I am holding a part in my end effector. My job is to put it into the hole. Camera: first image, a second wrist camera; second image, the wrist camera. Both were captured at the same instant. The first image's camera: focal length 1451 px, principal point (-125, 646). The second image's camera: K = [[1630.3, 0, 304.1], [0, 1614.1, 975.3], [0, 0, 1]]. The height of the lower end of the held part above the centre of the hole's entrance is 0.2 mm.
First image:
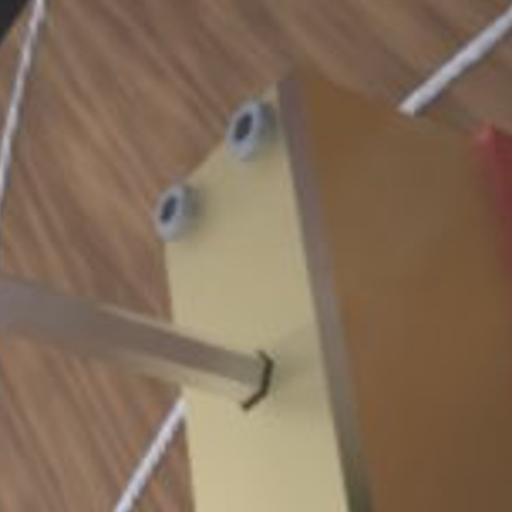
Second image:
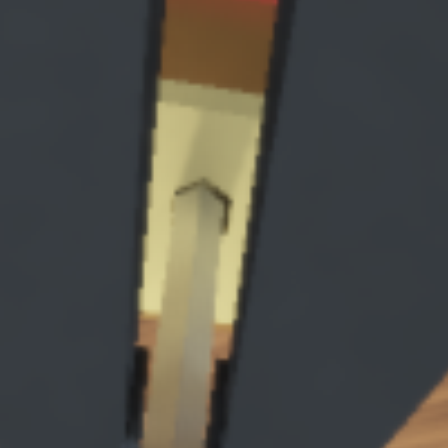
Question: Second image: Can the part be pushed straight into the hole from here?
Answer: Yes. It's lined up and straight, so slide it straight in.
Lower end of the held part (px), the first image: (251, 377)
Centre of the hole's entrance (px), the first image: (252, 380)
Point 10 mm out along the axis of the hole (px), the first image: (174, 356)
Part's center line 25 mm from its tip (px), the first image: (48, 315)
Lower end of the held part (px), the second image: (198, 212)
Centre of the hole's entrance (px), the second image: (201, 212)
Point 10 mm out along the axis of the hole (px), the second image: (197, 254)
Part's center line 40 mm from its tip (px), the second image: (177, 405)
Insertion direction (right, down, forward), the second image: [0.00, -0.75, 0.67]
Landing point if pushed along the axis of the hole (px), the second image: (198, 211)
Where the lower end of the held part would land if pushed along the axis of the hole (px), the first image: (252, 377)
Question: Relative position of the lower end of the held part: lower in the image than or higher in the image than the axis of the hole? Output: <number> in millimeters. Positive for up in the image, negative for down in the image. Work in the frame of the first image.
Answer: 0.2
